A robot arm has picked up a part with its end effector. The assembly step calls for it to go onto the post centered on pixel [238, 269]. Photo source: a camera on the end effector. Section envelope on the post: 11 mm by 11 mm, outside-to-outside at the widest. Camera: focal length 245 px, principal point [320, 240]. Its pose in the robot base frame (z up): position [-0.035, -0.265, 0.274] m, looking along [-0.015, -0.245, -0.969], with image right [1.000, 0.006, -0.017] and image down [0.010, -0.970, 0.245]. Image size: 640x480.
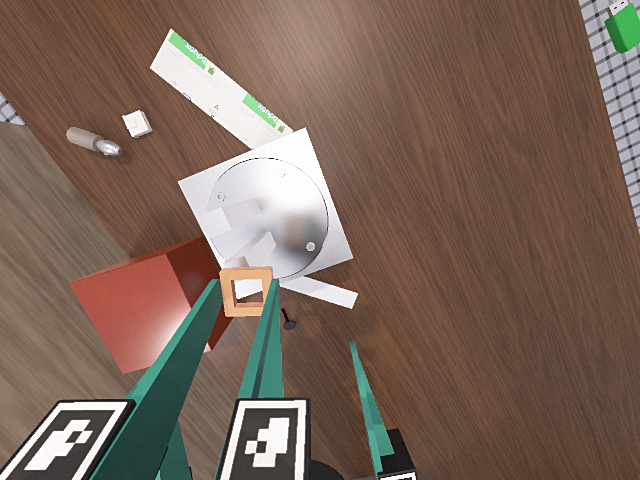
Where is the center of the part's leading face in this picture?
[250, 289]
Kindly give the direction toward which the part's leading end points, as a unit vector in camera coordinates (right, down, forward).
[-0.01, -0.25, 0.97]
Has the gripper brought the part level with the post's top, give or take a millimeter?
No
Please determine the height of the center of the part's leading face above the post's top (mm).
7.6 mm
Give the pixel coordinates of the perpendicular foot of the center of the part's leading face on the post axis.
[233, 275]
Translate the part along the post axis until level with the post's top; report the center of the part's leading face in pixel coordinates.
[254, 282]
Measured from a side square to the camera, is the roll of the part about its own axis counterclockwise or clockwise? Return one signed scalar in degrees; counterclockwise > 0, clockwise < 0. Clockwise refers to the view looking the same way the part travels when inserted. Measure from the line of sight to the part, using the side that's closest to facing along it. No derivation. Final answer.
33
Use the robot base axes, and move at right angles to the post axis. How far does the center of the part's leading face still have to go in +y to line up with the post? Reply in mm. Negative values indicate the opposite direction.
6.5
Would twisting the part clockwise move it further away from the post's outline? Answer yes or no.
Yes
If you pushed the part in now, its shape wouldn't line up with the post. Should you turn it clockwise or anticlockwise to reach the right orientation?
Turn it anticlockwise.
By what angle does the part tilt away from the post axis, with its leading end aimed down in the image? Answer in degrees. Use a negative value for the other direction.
0
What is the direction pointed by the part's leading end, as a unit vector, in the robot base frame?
[-0.03, 0.01, -1.00]
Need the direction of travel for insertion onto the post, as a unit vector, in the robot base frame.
[0.00, 0.00, -1.00]
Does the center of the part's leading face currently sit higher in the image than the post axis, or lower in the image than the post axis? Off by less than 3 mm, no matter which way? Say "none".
Lower
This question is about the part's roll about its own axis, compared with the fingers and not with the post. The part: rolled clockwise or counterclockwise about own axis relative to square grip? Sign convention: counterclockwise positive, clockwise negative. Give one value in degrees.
2
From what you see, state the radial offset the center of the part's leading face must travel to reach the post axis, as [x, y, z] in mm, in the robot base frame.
[-7.2, 6.5, 0.0]
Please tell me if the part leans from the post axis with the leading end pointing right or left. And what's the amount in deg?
Left, 2 degrees
